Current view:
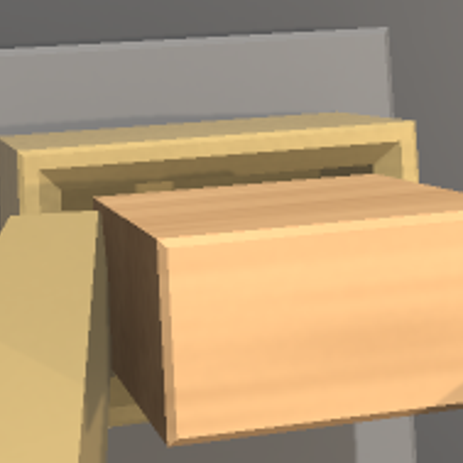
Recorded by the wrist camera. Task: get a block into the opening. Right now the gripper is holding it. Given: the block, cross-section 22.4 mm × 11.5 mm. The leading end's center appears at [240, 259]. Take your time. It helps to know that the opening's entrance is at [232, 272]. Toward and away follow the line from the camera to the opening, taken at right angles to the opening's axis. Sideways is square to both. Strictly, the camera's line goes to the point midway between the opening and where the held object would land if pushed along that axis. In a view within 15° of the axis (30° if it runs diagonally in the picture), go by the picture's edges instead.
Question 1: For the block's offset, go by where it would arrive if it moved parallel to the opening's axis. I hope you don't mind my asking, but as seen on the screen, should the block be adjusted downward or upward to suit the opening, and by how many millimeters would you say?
Downward, 1.2 mm
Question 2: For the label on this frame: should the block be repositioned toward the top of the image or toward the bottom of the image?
Bottom
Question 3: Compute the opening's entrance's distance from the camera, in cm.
11.4 cm
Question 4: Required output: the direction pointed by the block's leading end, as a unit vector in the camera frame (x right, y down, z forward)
[-0.24, 0.11, 0.96]
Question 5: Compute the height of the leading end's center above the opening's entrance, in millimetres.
0.3
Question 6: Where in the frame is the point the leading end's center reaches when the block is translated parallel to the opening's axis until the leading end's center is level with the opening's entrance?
[239, 259]
